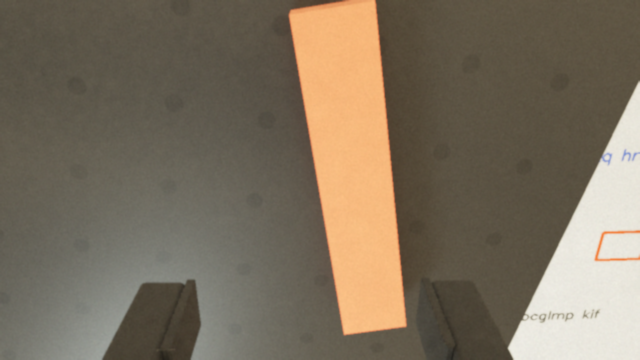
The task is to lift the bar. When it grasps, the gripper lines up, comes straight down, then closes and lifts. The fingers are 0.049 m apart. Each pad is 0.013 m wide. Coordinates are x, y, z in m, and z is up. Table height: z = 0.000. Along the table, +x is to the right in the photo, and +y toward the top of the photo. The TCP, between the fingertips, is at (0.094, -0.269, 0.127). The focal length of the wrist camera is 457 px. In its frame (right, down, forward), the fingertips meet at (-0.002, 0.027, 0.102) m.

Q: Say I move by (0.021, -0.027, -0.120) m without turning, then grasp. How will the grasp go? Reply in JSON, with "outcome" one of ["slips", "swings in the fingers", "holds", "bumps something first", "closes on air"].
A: {"outcome": "holds"}

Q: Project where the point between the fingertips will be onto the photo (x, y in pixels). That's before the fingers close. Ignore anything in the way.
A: (352, 181)
